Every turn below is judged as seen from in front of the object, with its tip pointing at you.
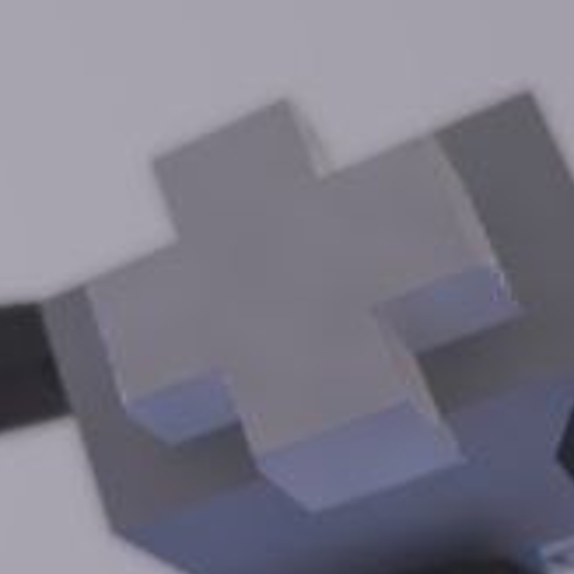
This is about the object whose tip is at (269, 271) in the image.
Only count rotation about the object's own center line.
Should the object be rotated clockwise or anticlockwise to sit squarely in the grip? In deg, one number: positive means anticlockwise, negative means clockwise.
-8
